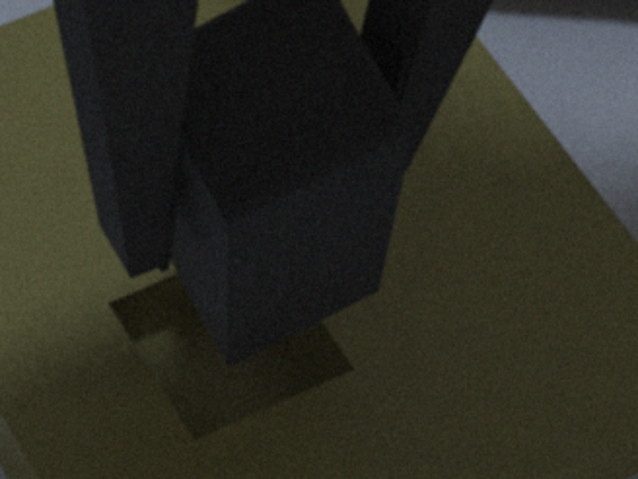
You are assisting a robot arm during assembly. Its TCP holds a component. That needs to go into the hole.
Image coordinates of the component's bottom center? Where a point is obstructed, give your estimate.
x=265, y=262
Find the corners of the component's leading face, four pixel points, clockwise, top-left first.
x=165, y=235, x=298, y=166, x=367, y=291, x=231, y=360
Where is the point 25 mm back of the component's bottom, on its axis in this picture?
x=268, y=185
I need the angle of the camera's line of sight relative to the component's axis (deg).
22
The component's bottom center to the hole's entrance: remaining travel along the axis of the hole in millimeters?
10.3 mm
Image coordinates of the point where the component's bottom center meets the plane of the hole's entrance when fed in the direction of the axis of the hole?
x=255, y=307
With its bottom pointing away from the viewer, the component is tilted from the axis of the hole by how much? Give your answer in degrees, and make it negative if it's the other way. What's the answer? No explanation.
16
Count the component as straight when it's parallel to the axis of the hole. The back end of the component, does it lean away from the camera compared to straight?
No
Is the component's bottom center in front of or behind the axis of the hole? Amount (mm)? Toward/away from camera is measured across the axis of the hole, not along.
5.7 mm behind
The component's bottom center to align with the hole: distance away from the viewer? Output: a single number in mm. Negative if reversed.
-5.7
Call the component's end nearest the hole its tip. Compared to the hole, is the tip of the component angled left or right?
Right.
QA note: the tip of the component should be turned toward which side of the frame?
Left
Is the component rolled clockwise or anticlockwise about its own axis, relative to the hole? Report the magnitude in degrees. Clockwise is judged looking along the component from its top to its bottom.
2 degrees clockwise
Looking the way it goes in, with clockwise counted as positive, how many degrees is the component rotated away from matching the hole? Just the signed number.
+2
